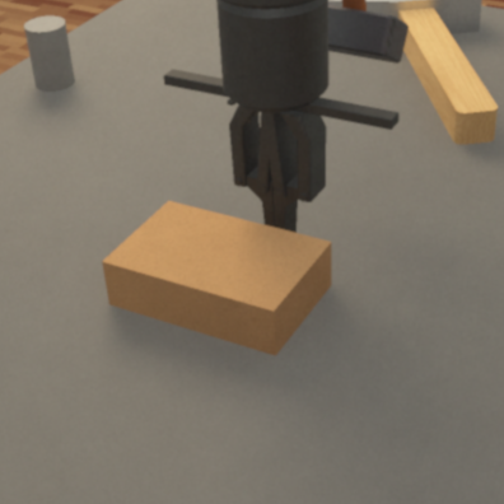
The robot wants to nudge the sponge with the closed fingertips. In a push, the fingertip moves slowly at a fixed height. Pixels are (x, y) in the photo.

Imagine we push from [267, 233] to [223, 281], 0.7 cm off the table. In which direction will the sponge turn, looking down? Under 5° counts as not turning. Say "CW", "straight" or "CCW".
straight
